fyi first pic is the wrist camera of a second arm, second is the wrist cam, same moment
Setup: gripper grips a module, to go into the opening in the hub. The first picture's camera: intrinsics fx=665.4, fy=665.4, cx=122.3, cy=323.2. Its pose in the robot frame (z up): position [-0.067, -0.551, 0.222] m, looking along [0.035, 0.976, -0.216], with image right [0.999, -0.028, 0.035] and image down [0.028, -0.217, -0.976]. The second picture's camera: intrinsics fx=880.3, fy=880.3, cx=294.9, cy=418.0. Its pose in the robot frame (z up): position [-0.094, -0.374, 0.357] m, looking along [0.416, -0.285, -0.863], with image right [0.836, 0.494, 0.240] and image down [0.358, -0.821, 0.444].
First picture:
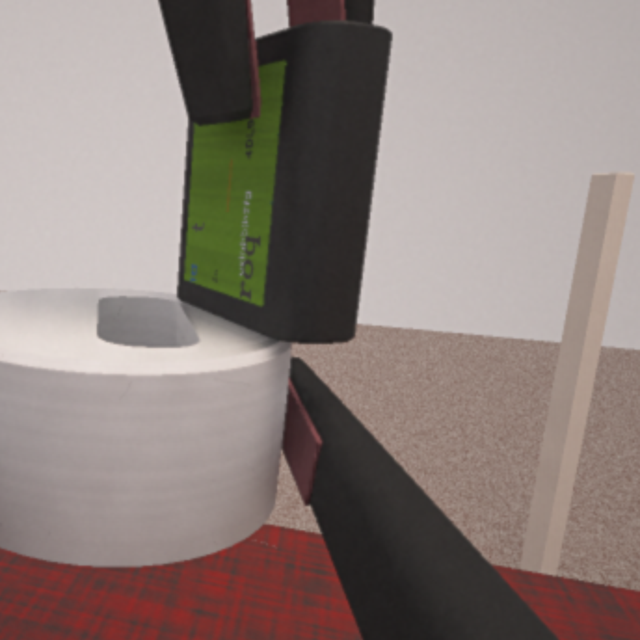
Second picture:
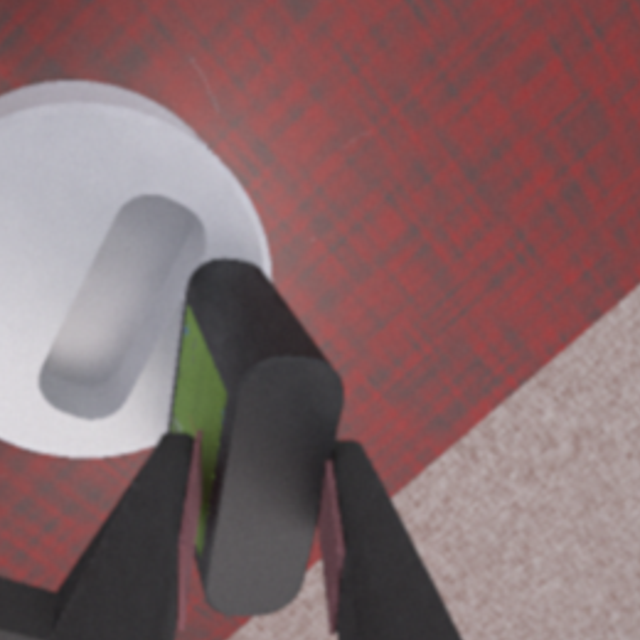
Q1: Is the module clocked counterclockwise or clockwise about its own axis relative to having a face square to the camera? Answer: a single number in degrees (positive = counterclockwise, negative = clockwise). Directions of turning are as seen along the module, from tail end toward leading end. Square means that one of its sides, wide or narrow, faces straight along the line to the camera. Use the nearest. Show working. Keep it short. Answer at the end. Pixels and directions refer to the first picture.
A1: Across its leading end, its midline runs from [219, 317] to [288, 314]
Square to the camera, that would run from [214, 312] to [296, 319]
So it's rolled about 34° counterclockwise
Answer: 34

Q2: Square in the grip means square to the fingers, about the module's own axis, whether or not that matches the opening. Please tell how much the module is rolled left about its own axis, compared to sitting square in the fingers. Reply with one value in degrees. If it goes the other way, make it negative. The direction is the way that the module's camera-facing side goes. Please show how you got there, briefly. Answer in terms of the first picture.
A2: Across its leading end, its midline runs from [219, 317] to [288, 314]
Square in the fingers, that would run from [222, 318] to [285, 313]
So it's rolled about 7° left
Answer: 7

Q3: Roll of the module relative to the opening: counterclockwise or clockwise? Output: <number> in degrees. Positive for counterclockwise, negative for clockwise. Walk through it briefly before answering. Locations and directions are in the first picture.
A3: Across its leading end, its midline runs from [219, 317] to [288, 314]
Matched to the opening, that would run from [215, 314] to [294, 317]
So it's rolled about 20° counterclockwise
Answer: 20

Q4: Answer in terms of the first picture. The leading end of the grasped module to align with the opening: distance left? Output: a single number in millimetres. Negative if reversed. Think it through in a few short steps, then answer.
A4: Leading end at [254, 315], opening at [143, 317]
Gap along the axis ≈ 1.7 mm
Pushed straight in, it lands at [254, 324]
Its miss has a component of 111.2 px right
Scale that way ≈ 5.09 px/mm
Offset = 111.2 / 5.09 = 21.8 mm
Answer: 21.8
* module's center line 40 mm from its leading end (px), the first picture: [274, 102]
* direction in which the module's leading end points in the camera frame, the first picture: [-0.05, 0.98, 0.21]
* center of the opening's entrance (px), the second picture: [121, 312]
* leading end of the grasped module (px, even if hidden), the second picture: [216, 369]
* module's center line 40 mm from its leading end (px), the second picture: [259, 467]
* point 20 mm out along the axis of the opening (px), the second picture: [130, 352]
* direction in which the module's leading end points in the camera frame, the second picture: [-0.25, -0.45, 0.86]
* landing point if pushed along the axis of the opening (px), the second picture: [214, 365]
